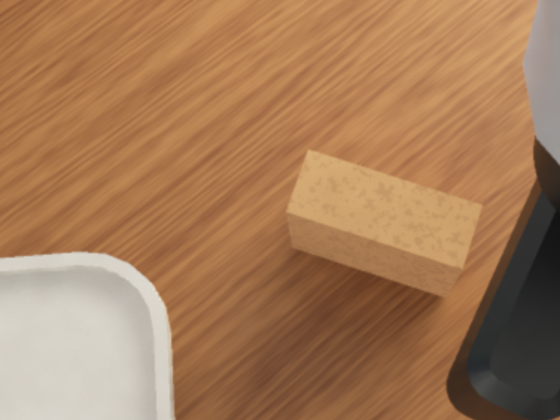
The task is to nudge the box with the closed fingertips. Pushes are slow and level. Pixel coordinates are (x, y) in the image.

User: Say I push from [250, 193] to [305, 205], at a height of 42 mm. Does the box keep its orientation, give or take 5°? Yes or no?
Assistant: Yes
